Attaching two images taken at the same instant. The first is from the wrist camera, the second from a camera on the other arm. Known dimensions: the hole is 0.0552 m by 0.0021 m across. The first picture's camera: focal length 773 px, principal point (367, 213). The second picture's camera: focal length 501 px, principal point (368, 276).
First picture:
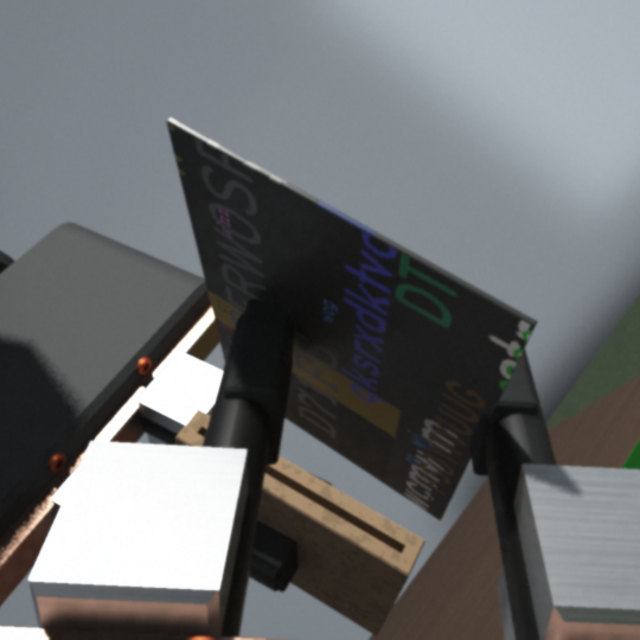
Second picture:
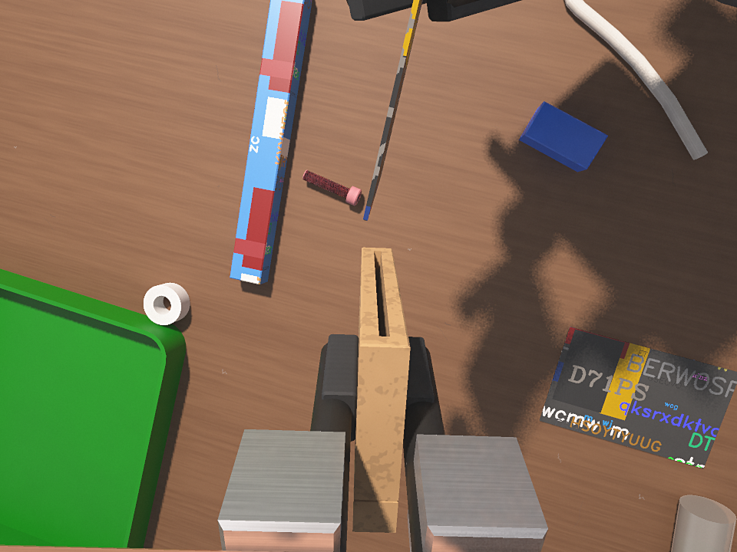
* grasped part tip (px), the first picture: (331, 446)
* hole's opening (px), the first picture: (297, 487)
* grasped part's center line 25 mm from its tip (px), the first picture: (332, 402)
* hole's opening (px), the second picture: (380, 284)
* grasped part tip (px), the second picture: (374, 193)
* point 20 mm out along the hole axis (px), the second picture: (384, 201)
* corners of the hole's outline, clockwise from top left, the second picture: (373, 251), (380, 251), (389, 335), (378, 335)
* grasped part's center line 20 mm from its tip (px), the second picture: (394, 105)
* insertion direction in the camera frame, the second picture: [-0.04, 0.94, 0.34]
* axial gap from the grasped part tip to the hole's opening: 20.9 mm
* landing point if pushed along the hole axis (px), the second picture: (370, 277)
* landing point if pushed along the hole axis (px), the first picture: (320, 489)
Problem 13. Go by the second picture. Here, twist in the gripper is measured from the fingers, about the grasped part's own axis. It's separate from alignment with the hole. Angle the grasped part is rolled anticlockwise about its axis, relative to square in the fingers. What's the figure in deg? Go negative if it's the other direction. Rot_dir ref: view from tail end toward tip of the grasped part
-31
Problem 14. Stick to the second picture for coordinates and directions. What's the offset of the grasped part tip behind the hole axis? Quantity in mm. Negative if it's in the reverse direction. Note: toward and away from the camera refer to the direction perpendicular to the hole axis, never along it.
4.6
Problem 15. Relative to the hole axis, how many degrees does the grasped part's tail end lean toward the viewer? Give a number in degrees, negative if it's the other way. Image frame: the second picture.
1
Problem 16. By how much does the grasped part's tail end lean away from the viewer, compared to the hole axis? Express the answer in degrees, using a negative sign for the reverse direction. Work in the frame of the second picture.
-1
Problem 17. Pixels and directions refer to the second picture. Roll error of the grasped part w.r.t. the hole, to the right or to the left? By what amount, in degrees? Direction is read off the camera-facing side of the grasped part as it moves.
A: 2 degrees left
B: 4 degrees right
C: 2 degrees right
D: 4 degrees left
D
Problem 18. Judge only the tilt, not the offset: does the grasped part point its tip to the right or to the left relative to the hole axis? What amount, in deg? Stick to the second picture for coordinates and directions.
11 degrees left
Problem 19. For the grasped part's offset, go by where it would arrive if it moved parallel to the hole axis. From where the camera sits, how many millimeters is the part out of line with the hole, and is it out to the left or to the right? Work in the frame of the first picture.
5.2 mm, to the right
